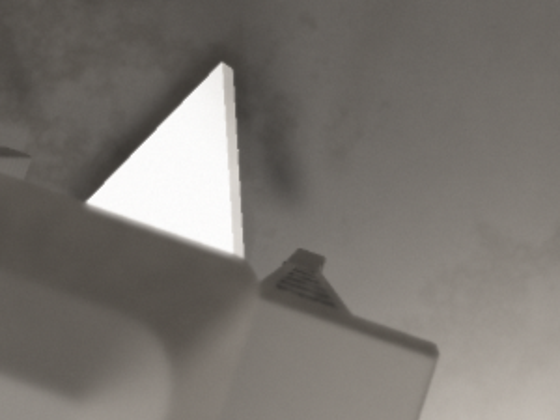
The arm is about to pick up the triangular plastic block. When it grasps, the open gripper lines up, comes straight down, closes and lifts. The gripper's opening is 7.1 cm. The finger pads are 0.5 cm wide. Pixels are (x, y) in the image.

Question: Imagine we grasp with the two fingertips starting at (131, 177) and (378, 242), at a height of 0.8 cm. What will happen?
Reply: A finger hits the triangular plastic block on the way in.
